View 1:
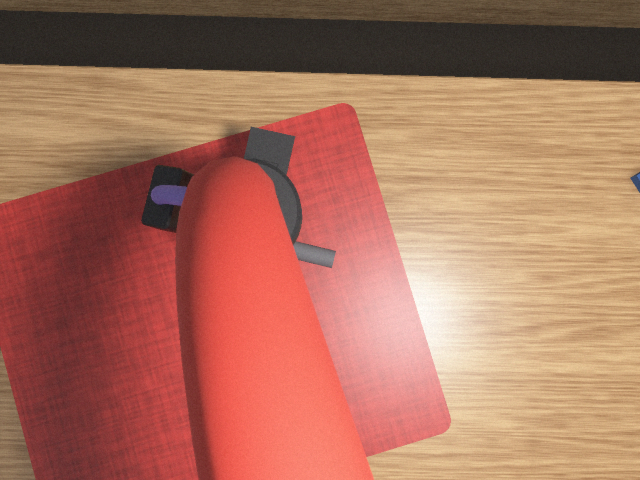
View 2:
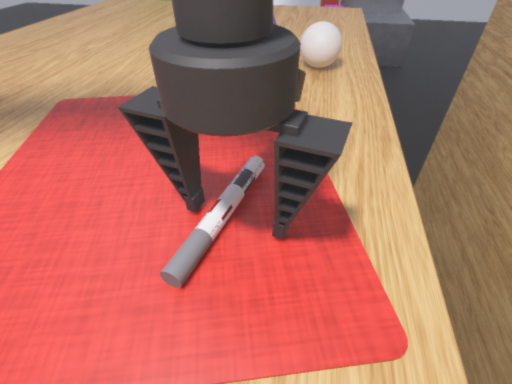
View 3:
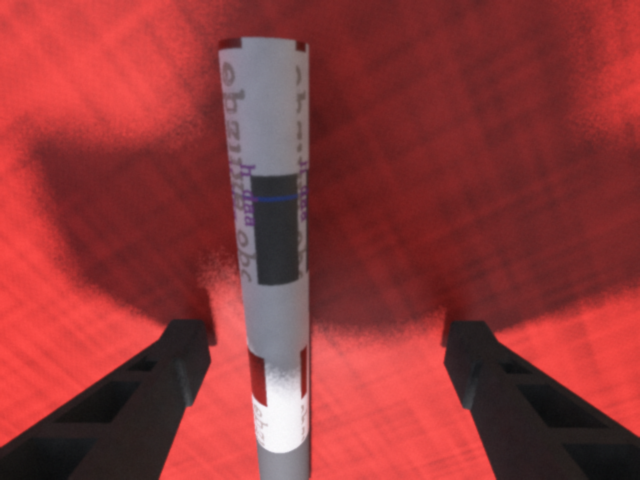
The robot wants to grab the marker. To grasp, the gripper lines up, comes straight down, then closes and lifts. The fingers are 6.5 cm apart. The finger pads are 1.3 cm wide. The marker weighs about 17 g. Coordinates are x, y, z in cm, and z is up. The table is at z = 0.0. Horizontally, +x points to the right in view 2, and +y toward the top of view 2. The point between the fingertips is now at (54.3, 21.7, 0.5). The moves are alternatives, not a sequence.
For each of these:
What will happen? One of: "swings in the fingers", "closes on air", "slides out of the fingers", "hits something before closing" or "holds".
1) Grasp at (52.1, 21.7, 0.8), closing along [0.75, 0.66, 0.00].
hits something before closing
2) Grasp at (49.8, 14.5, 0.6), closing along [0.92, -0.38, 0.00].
closes on air
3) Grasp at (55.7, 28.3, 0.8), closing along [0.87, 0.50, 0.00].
slides out of the fingers
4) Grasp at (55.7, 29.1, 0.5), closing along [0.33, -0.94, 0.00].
slides out of the fingers
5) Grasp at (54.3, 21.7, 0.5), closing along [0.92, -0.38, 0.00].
holds
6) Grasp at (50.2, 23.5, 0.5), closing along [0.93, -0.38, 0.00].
hits something before closing
